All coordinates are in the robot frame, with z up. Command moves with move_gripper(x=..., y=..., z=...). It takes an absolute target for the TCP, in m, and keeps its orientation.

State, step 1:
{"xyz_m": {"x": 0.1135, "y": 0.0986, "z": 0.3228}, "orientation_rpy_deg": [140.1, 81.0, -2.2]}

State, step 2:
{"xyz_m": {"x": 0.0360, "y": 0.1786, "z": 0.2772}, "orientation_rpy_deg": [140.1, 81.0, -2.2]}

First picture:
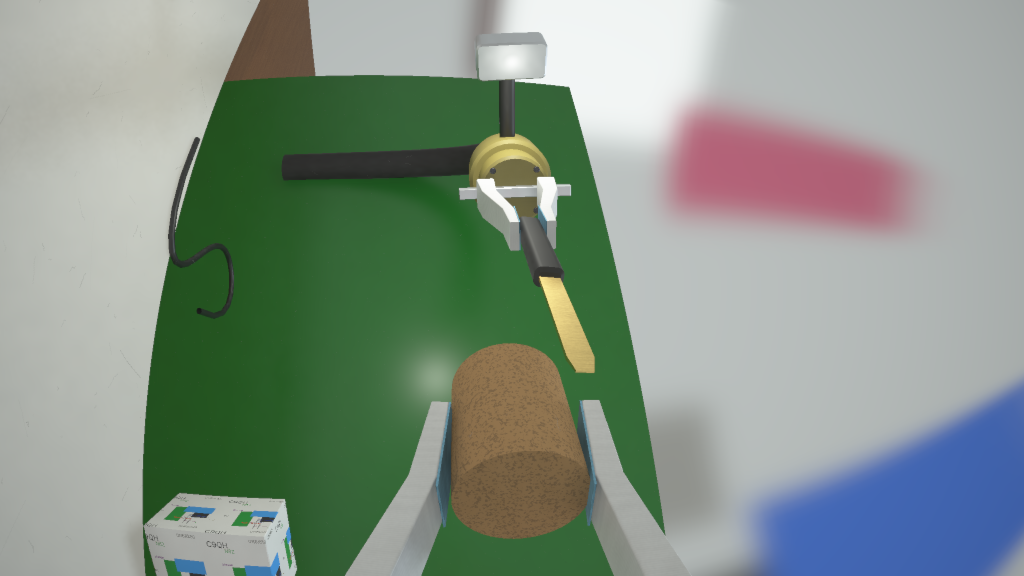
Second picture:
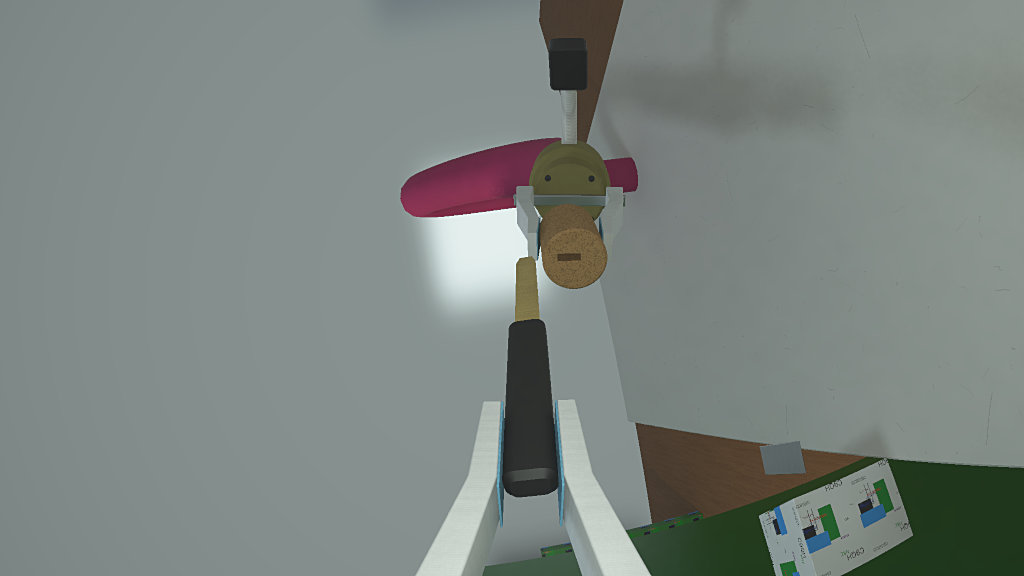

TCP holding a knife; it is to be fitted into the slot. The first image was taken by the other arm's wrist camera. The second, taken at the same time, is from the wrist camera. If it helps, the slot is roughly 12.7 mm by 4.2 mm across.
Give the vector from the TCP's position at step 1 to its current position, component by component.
{"x": -0.0775, "y": 0.0800, "z": -0.0456}
